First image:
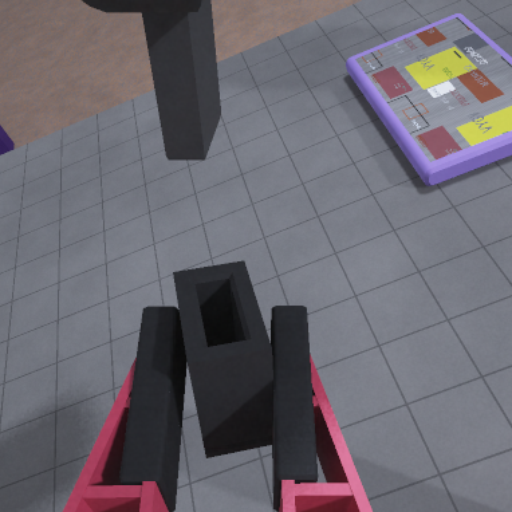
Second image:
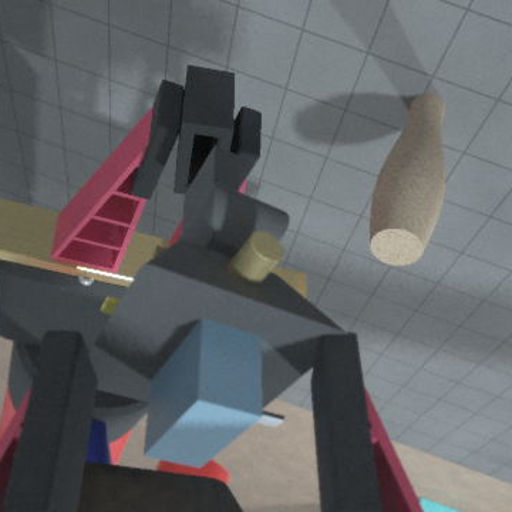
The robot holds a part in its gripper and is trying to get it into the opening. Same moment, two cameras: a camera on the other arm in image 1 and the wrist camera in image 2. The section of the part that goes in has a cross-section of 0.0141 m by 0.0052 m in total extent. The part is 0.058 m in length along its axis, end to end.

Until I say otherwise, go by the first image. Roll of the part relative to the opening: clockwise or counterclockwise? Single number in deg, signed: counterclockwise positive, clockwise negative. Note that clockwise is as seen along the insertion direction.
-18
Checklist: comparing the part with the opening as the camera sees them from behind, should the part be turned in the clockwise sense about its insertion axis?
No
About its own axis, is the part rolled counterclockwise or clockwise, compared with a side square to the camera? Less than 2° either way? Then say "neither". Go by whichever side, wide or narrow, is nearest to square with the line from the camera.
Clockwise
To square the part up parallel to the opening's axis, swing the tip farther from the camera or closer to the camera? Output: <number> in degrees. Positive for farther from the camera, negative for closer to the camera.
0
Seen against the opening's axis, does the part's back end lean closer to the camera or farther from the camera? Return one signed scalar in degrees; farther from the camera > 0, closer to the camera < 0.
0
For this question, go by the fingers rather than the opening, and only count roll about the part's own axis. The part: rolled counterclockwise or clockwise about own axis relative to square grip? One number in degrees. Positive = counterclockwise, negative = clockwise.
-28
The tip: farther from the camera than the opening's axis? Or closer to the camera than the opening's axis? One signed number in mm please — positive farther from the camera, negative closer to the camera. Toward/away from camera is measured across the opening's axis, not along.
13.7
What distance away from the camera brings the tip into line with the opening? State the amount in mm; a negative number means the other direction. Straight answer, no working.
-13.7
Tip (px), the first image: (195, 137)
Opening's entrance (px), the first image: (218, 307)
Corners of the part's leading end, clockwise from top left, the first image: (188, 117), (220, 117), (204, 160), (168, 159)
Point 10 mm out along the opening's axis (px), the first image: (211, 252)
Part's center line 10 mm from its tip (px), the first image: (186, 63)
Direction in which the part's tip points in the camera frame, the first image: [0.03, 0.72, 0.69]
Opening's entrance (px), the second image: (202, 163)
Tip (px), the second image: (211, 174)
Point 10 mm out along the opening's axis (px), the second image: (200, 191)
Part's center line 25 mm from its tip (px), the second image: (206, 268)
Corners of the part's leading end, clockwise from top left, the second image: (214, 144), (237, 155), (207, 201), (185, 193)
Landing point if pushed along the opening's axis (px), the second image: (214, 113)
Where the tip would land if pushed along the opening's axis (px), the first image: (211, 253)
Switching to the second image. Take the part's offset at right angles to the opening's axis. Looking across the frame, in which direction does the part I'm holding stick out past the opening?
To the right.
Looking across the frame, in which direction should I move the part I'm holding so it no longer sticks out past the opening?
To the left.
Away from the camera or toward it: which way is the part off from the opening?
toward
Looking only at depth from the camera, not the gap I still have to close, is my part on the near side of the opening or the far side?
It's on the near side.
